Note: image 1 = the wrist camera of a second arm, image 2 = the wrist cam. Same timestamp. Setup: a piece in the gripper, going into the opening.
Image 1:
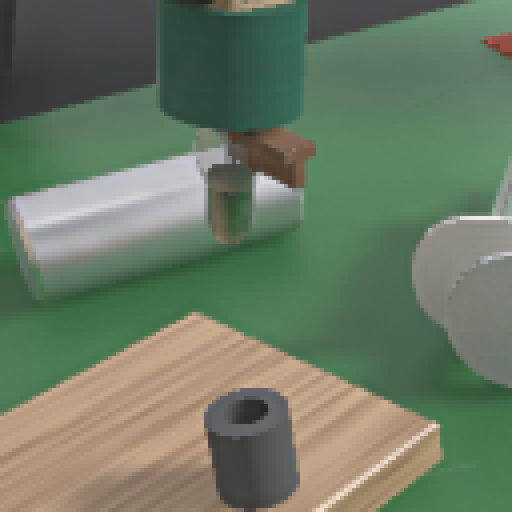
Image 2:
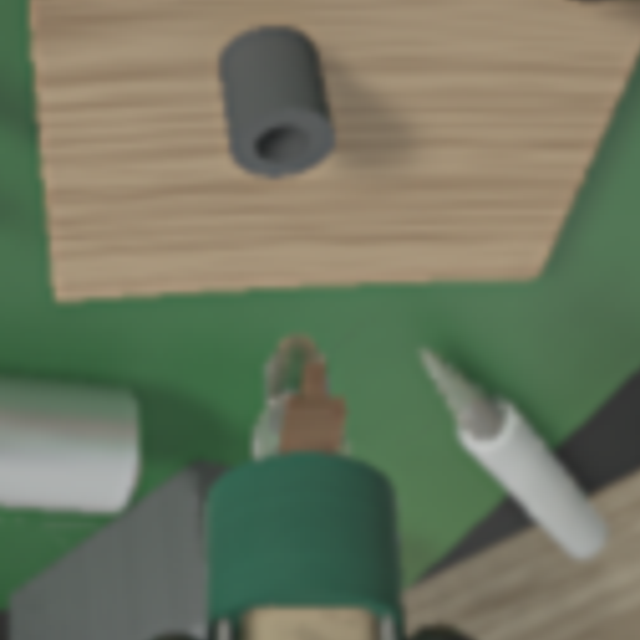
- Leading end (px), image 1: (229, 239)
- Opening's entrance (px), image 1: (246, 411)
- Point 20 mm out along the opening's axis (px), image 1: (225, 291)
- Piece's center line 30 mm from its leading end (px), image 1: (232, 19)
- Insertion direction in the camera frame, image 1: [0.04, 0.87, 0.50]
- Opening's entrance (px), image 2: (282, 144)
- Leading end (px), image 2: (297, 344)
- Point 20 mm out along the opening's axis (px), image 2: (305, 286)
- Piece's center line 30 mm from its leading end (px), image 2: (305, 607)
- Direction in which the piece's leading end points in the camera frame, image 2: [-0.02, -0.89, 0.46]
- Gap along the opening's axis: 27.3 mm
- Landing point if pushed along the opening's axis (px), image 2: (266, 143)
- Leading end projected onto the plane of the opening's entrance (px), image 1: (257, 405)
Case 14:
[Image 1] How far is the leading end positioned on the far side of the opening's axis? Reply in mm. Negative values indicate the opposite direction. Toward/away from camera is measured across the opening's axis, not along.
0.9
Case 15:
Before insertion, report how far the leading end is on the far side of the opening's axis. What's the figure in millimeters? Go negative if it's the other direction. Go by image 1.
0.9
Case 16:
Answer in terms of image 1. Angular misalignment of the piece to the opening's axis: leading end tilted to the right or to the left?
Left
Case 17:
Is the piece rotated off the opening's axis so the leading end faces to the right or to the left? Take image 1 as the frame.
Left
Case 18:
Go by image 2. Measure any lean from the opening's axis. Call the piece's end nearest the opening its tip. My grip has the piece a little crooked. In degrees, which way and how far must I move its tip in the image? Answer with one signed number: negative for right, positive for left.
5°
